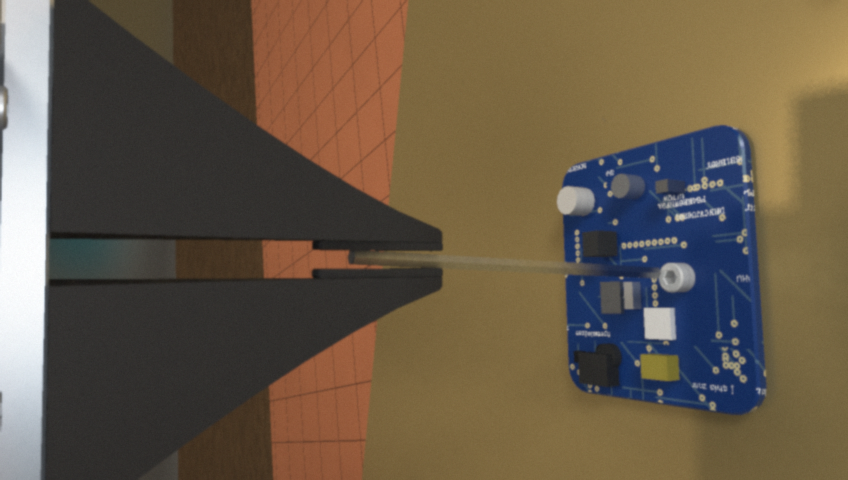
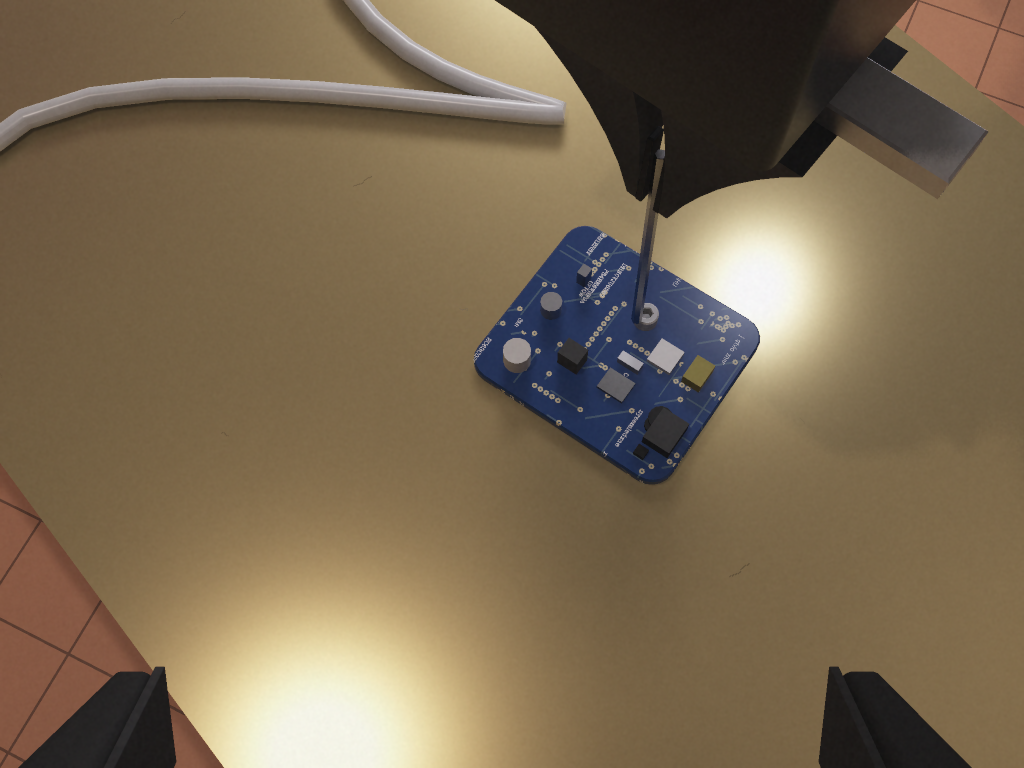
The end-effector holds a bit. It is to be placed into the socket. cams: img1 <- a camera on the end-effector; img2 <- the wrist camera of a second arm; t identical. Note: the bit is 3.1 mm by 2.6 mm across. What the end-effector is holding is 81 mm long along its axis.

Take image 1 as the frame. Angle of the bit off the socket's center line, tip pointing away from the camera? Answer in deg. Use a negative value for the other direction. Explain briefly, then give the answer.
If it were straight, the bit would be seen about 40° from end-on
It's seen about 40° from end-on
Its back end leans 40 - 40 = 0°
So: 0

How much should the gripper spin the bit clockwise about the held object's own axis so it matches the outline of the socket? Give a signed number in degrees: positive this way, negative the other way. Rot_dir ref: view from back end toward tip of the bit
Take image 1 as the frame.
-4

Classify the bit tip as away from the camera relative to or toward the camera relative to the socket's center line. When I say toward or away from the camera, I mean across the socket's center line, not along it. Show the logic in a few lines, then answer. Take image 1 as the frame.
Image 1: tip at [656, 273], socket at [669, 277]
Image 2: tip at [636, 319], socket at [646, 313]
Let g be the gap along the axis, d the offset away from image 1's camera, and s the offset downward in image 1
s ≈ -1.0 mm
In image 1 it looks 3.0 mm out along the axis: 0.63 g + 0.78 d = 3.0
In image 2 it looks -2.5 mm out along the axis: 0.45 g - 0.81 d - 0.38 s = -2.5
Solving: g = 0.2 mm, d = 3.7 mm
So: away
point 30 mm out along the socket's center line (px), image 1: [576, 276]
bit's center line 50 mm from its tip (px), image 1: [490, 264]
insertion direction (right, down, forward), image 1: [0.86, 0.04, 0.51]
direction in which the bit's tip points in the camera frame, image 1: [0.86, 0.06, 0.50]
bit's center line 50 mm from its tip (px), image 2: [649, 228]
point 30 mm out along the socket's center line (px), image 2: [657, 262]
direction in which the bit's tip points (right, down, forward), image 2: [0.03, 0.40, 0.92]
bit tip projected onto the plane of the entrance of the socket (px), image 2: [636, 320]
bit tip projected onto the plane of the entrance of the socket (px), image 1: [657, 273]
